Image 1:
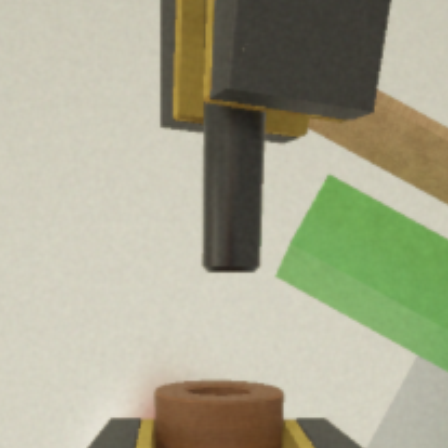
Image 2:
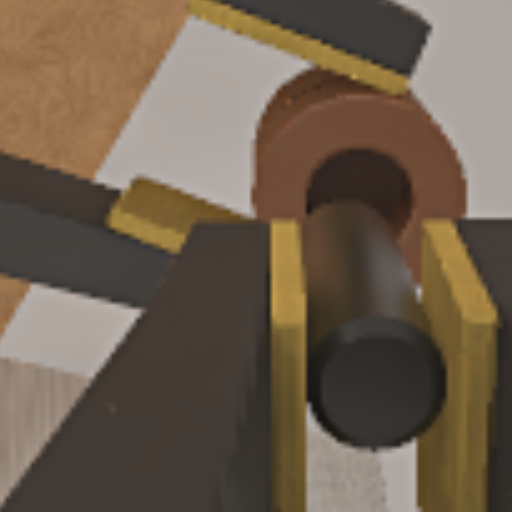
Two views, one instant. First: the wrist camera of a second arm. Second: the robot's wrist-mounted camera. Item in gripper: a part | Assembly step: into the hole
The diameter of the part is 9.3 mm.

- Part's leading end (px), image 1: (230,272)
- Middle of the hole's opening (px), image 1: (218,389)
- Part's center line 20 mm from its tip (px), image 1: (234,133)
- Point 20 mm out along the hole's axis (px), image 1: (221,266)
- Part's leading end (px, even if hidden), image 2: (344,248)
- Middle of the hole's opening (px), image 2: (359,202)
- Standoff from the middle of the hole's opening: 19 mm
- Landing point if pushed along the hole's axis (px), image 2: (335,208)
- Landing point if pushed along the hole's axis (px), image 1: (228,391)

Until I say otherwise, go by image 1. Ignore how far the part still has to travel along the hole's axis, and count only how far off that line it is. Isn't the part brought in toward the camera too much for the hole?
Yes

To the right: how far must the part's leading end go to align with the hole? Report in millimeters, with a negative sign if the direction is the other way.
-2

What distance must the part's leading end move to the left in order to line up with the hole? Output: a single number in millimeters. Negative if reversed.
+2
